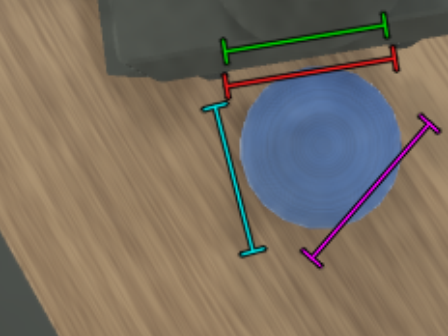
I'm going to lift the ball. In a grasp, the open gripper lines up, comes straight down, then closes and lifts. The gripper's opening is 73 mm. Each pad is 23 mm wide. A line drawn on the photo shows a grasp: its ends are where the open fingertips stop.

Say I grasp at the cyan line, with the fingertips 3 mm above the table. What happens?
A finger catches its edge, and pushes it aside.
